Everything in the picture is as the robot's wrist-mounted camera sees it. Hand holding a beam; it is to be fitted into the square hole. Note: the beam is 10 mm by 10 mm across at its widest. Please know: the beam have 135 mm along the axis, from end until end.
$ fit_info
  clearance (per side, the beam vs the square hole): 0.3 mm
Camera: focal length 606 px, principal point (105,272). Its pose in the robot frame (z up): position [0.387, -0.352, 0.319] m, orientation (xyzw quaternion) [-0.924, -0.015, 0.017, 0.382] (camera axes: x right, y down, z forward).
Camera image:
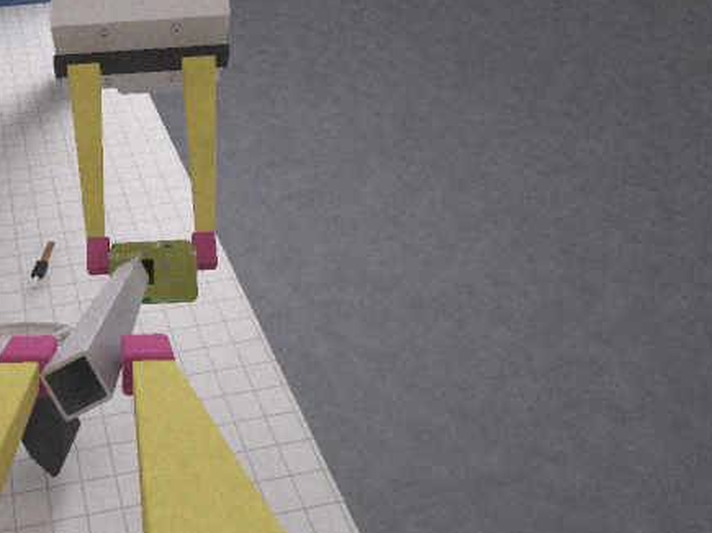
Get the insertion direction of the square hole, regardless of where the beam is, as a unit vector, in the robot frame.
[0.00, 0.80, -0.59]
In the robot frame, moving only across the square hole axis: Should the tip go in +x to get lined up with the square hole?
yes
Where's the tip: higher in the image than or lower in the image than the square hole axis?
higher
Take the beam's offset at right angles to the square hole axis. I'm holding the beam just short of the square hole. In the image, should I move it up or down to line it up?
down
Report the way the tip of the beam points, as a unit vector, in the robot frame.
[0.07, 0.80, -0.59]
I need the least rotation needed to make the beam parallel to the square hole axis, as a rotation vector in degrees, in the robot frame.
[0, 3, 3]
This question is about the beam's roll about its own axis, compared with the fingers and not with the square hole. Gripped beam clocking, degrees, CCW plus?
+29°
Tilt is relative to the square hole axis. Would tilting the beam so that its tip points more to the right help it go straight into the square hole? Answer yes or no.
no
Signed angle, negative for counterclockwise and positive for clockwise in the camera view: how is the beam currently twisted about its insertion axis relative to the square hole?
-27°
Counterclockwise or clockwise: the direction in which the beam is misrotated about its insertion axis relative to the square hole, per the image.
counterclockwise
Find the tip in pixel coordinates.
(132,273)
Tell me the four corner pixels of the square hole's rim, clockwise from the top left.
(127,260), (153,259), (154,284), (129,285)
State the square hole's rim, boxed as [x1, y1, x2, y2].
[127, 259, 154, 285]
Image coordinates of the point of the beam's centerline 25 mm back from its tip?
(127,283)
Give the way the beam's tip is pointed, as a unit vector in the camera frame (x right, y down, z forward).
[0.12, -0.15, 0.98]
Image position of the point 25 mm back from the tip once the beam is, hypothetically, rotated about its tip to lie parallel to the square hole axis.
(132,284)
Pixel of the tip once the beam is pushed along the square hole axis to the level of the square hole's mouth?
(132,269)
